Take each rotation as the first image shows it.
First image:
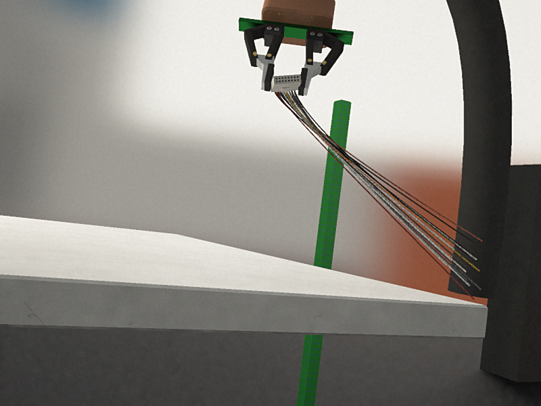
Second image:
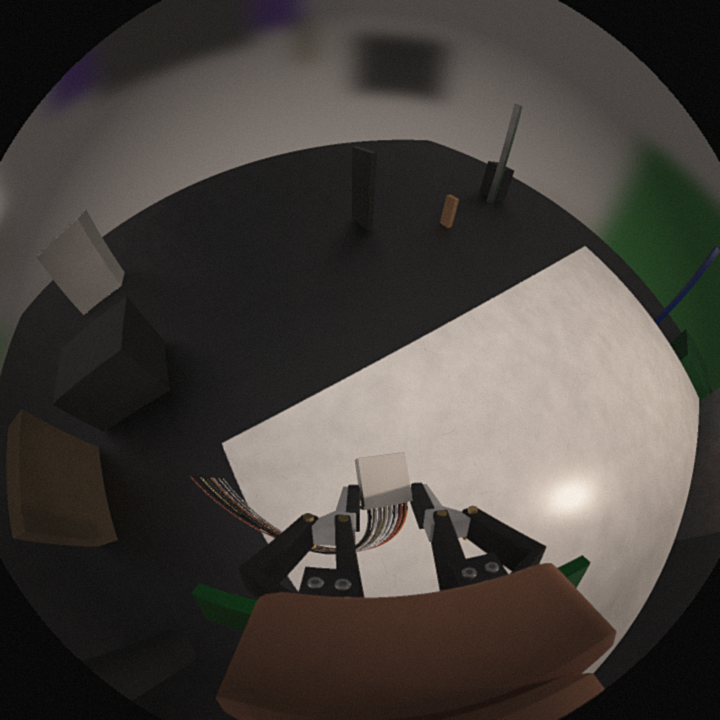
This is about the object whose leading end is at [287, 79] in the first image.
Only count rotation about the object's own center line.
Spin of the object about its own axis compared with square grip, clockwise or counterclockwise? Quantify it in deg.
Counterclockwise, 14°

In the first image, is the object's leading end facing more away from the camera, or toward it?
Toward

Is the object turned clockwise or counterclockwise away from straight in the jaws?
Counterclockwise
